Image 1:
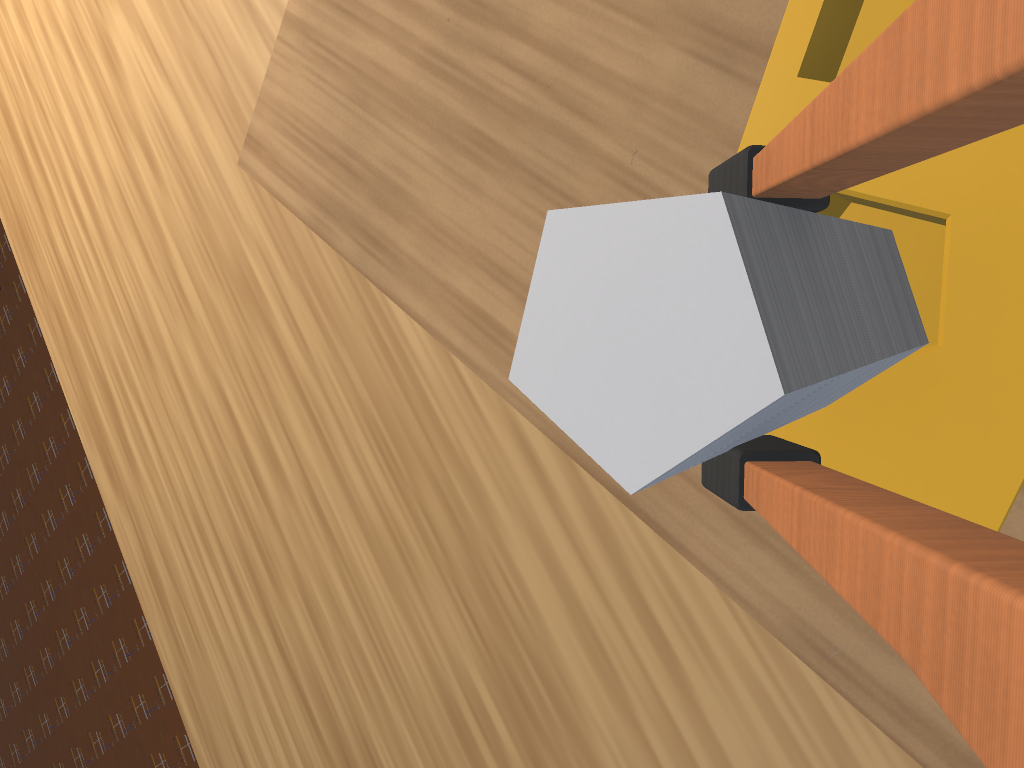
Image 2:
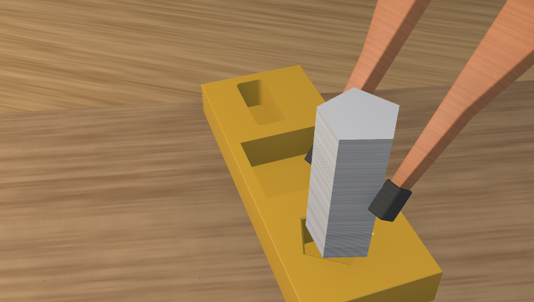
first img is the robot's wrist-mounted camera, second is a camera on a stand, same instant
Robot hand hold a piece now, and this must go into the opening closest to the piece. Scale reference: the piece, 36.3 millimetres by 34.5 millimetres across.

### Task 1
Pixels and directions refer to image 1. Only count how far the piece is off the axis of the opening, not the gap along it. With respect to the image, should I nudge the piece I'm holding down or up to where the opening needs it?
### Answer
up
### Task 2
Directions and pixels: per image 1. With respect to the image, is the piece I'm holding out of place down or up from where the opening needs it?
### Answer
down
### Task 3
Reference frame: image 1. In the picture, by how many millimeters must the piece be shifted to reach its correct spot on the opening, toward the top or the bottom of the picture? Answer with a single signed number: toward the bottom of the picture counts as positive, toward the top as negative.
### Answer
-6.2 mm
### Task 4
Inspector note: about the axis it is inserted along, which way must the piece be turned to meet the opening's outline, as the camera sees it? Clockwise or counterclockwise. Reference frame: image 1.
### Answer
clockwise
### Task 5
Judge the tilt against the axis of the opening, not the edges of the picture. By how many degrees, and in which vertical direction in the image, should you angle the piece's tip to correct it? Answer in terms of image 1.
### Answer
2° down
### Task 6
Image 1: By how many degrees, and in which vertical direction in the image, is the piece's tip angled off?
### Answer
2° up
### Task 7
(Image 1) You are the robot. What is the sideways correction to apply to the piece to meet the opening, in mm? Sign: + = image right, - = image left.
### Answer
+1.9 mm
